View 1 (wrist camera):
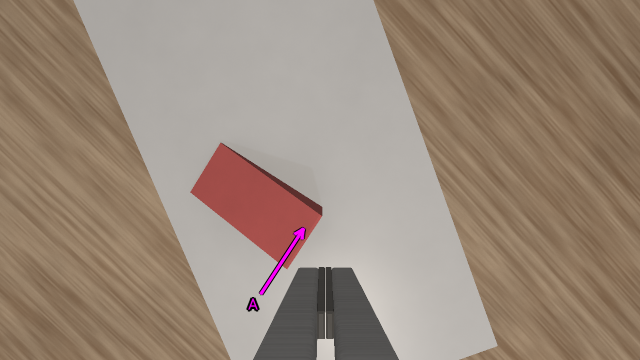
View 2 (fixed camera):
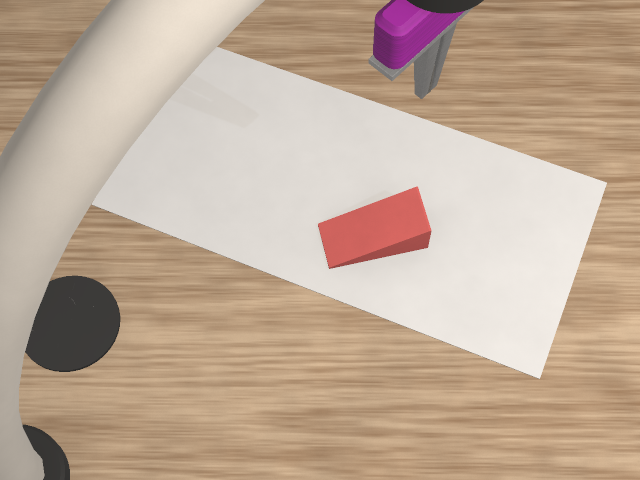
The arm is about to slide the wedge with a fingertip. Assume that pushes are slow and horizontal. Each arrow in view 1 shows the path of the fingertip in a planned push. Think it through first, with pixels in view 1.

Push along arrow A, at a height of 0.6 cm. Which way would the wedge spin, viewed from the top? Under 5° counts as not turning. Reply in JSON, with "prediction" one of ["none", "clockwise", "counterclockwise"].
Center of mass: (269, 211)
Path: (261, 293) to (303, 229)
Looking along the push, its line passes 3.0 cm right of the center of mass.
Pushing on the right turns it counterclockwise.
Answer: {"prediction": "counterclockwise"}
